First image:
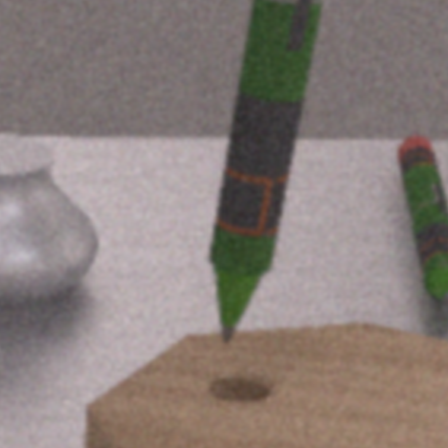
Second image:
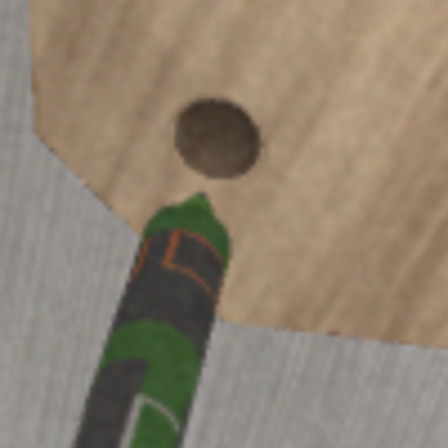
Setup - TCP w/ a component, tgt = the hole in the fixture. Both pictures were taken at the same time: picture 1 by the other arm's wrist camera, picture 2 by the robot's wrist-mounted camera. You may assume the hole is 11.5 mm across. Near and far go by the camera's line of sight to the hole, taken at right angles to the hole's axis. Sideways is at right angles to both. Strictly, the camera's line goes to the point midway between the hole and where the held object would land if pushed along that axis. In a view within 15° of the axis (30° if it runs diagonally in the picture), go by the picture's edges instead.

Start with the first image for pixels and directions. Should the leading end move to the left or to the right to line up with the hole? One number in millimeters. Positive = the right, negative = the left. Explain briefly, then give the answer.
Leading end at (225, 342), hole at (238, 385)
Gap along the axis ≈ 8.1 mm
Pushed straight in, it lands at (221, 385)
Its miss has a component of 17.0 px to the left
Scale that way ≈ 5.8 px/mm
Offset = 17.0 / 5.8 = 2.9 mm
Answer: 2.9

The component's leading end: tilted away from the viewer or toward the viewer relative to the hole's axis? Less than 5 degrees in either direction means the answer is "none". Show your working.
If it were straight, the component would be seen about 67° from end-on
It's seen about 68° from end-on
Its tail end leans 68 - 67 = 1° away from the viewer, so its leading end points toward the viewer
Answer: none

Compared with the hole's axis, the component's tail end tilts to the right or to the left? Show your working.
Leading end at (225, 342)
50 mm back along its center line: (278, 52)
If it were straight, that would be at (253, 52)
The difference has a component of 24.4 px to the right
At about 6.39 px/mm, that's 24.4 / 6.39 = 3.8 mm
Its tail end leans asin(3.8 / 50) = 4° that way, so its leading end points to the left
Answer: right
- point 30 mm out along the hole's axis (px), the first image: (255, 221)
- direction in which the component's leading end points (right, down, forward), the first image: [-0.08, 0.87, 0.49]
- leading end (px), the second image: (202, 194)
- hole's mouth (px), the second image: (216, 144)
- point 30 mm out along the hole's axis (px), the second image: (183, 265)
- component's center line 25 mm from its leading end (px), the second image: (175, 284)
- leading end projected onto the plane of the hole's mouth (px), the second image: (210, 163)
